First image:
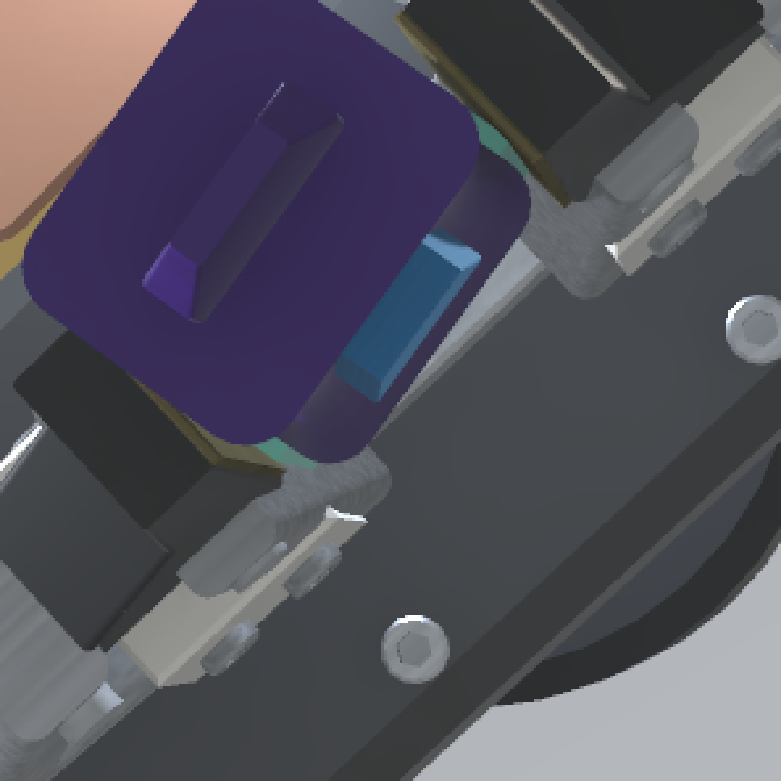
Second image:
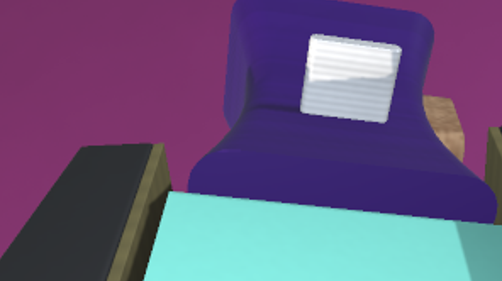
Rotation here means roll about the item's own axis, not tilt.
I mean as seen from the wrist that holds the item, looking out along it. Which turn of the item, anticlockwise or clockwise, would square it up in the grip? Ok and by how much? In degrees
Anticlockwise, 10.8 degrees

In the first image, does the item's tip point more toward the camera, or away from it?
Toward

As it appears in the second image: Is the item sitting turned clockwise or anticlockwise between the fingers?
Clockwise
